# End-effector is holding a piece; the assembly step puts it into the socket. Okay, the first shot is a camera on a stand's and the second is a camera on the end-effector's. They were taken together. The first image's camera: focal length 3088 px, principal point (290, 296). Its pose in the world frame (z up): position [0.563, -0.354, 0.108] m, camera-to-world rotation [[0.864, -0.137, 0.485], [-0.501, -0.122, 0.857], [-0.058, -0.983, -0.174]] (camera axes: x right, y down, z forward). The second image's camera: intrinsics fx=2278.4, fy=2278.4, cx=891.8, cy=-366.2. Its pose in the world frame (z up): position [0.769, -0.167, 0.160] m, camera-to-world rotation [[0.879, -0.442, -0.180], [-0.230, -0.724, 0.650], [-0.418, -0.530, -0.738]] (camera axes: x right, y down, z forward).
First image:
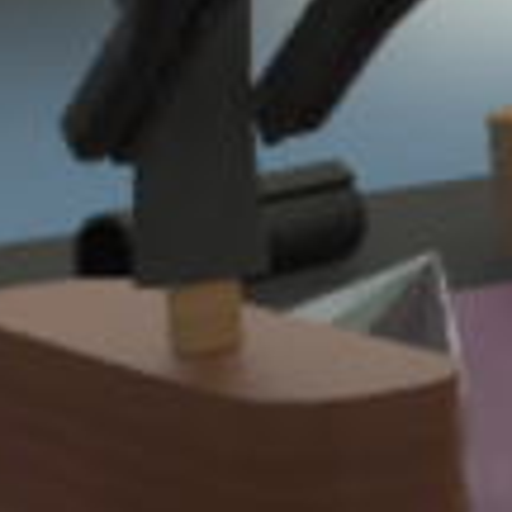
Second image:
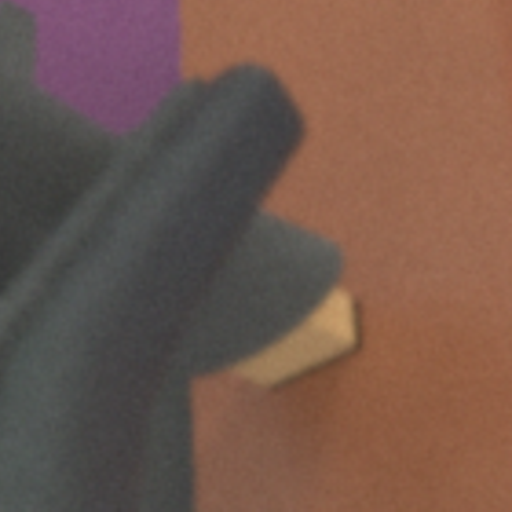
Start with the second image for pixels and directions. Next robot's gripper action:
It's lined up and straight, so slide it straight in.
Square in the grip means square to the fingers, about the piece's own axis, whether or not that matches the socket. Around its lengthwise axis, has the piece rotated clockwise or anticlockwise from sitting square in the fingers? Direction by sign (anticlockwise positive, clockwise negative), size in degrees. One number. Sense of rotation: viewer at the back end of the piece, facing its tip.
0
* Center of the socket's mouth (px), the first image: (207, 351)
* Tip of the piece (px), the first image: (207, 349)
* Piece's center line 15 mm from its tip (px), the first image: (196, 191)
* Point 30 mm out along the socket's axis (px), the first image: (186, 31)
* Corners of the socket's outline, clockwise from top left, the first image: (168, 353), (229, 343), (245, 348), (184, 358)
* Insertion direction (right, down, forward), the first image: [0.06, 0.98, 0.17]
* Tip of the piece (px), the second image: (313, 343)
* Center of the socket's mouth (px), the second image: (314, 344)
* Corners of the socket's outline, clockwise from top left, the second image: (267, 340), (358, 298), (363, 348), (270, 391)
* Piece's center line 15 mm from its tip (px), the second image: (146, 260)
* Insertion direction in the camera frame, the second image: [0.42, 0.53, 0.74]
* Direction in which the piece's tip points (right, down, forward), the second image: [0.42, 0.53, 0.74]
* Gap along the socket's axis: 0.01 cm
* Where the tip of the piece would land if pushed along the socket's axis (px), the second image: (314, 344)
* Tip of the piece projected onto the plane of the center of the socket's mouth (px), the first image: (207, 351)
